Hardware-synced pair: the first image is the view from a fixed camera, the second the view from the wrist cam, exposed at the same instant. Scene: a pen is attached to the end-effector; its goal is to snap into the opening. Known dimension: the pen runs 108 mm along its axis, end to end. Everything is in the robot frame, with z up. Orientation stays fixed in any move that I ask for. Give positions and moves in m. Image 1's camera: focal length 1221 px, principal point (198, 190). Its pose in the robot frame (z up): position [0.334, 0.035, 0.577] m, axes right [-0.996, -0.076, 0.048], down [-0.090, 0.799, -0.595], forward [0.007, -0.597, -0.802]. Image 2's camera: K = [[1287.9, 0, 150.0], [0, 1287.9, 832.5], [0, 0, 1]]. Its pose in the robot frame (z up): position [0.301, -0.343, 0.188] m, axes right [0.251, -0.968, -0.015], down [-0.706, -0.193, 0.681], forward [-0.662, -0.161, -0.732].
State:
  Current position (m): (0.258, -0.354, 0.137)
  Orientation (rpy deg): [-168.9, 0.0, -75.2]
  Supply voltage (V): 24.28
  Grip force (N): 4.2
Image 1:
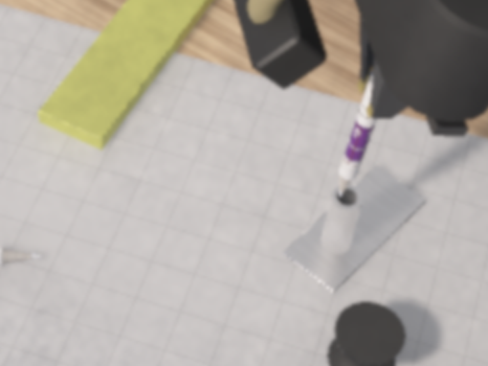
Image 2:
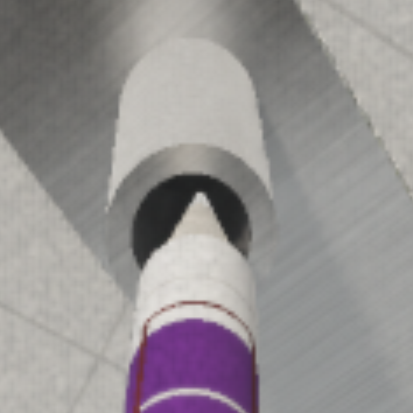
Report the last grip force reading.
4.2 N
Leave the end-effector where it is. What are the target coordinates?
(0.258, -0.354, 0.137)
